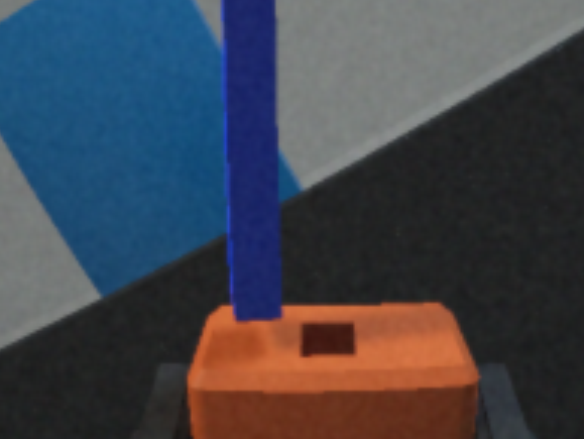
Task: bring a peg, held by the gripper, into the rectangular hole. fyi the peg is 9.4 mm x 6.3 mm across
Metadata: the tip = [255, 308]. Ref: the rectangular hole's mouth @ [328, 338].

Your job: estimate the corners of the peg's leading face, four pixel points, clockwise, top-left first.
[234, 297], [271, 295], [278, 319], [238, 322]
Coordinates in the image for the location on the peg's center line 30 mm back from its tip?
[248, 93]
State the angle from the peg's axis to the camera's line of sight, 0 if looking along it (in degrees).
66°
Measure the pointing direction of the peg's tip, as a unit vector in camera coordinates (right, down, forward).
[0.01, 1.00, 0.08]
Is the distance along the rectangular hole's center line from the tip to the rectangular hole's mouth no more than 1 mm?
No
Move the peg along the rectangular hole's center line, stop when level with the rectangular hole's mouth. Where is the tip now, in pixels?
[256, 337]
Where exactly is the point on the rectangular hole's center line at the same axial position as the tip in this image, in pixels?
[327, 309]
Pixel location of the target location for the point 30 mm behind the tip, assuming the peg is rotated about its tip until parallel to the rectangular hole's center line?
[248, 93]
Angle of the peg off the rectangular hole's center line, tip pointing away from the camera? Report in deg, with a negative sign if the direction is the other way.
0
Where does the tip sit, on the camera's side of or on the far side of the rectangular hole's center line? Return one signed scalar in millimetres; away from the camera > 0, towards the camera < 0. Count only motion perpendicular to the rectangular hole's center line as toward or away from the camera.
0.9
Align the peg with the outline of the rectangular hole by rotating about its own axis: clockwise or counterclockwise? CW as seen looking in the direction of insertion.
Clockwise
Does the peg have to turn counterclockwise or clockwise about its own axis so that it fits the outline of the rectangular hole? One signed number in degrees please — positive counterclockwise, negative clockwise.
-10
